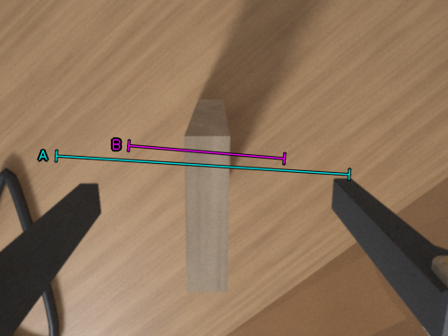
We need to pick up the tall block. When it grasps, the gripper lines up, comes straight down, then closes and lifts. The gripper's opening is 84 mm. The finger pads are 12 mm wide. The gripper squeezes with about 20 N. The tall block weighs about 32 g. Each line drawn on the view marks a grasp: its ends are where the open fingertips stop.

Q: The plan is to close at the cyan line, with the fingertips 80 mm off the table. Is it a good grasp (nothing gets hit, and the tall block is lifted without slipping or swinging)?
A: No
